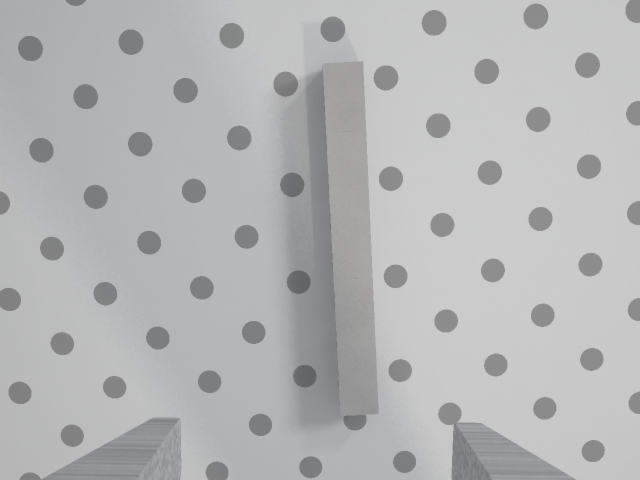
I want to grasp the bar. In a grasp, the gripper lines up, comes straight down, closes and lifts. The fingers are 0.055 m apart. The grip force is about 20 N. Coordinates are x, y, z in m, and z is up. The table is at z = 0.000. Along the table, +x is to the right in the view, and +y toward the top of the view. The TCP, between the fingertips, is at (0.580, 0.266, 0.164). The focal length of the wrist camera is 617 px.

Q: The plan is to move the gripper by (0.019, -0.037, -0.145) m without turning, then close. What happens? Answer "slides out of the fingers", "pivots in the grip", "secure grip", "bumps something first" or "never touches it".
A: never touches it

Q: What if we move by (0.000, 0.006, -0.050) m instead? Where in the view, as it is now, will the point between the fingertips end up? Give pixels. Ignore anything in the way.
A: (319, 351)

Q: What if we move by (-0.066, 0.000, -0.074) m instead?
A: (113, 347)

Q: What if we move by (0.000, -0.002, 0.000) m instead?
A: (316, 459)
